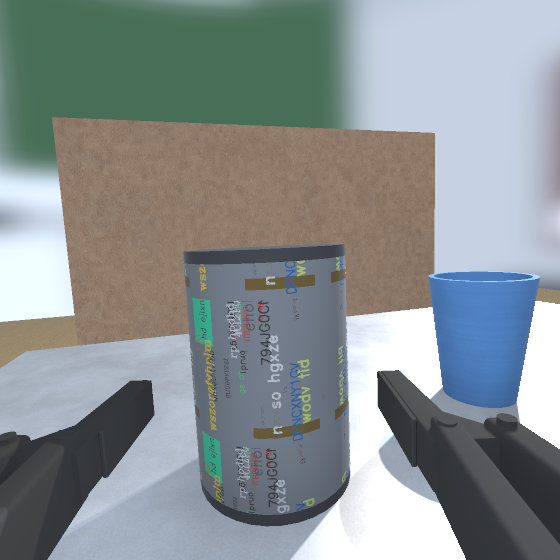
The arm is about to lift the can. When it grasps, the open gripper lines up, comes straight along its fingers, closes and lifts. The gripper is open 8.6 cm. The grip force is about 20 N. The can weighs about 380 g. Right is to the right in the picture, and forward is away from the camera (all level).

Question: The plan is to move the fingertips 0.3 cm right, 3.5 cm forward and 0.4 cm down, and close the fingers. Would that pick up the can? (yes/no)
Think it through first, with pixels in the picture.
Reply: Open fingertips: (186, 372) and (363, 365)
Their height above the table: 5.1 cm
Way in: clear.
The fingers overlap it by 3.6 cm from their tips.
Width at the pads: 7.3 cm
Once gripped, the pads press on it head-on.
Weight: about 380 g
Center of mass: (270, 360)
The pads can hold that.
Answer: yes

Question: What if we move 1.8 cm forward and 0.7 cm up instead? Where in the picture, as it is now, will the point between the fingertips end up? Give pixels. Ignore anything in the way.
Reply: (265, 360)

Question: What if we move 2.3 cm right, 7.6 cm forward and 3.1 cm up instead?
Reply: (306, 285)

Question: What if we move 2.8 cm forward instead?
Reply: (267, 366)

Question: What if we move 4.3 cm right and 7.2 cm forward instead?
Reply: (342, 336)

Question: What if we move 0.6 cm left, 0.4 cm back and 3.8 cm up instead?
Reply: (241, 297)

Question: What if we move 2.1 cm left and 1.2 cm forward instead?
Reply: (216, 382)
